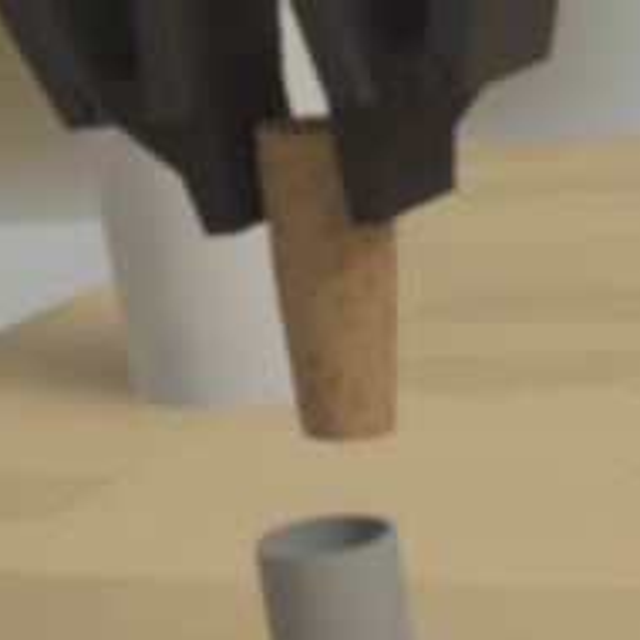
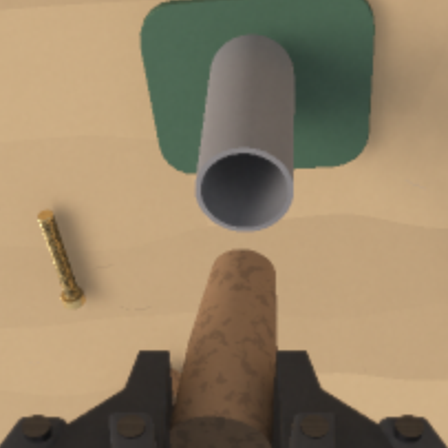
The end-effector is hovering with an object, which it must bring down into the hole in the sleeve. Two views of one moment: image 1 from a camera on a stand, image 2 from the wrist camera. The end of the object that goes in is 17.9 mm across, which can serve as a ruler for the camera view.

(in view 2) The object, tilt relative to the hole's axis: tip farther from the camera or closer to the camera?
closer

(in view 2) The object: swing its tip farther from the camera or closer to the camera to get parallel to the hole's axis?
farther

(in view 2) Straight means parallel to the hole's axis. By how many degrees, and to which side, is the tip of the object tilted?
3° to the right

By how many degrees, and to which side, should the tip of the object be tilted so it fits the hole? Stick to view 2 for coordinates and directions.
3° to the left

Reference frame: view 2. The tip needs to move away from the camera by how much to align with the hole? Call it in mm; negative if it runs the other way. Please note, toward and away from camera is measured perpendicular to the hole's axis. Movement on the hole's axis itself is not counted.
-11.4

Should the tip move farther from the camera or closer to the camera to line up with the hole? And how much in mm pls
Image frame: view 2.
11.4 mm closer

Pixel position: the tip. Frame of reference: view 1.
(349, 429)

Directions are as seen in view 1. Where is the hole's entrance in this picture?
(325, 535)

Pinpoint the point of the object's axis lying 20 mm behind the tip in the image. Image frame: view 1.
(337, 296)

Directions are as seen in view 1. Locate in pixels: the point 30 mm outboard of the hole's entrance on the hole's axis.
(293, 334)

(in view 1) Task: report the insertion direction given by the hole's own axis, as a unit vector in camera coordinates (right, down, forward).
[0.09, 0.91, 0.40]

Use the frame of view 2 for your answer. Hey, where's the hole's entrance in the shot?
(244, 192)

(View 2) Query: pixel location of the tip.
(243, 273)

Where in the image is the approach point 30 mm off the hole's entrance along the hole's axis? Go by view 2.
(237, 290)

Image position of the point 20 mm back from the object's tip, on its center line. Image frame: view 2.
(233, 344)

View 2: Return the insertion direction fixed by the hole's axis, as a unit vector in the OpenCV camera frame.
[0.06, -0.80, 0.60]

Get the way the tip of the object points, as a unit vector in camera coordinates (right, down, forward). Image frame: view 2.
[0.12, -0.81, 0.58]

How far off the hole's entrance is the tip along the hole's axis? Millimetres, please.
12.7 mm

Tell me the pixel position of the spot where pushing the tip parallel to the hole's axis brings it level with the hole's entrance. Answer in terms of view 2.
(246, 235)

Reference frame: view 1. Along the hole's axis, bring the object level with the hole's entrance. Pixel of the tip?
(361, 511)
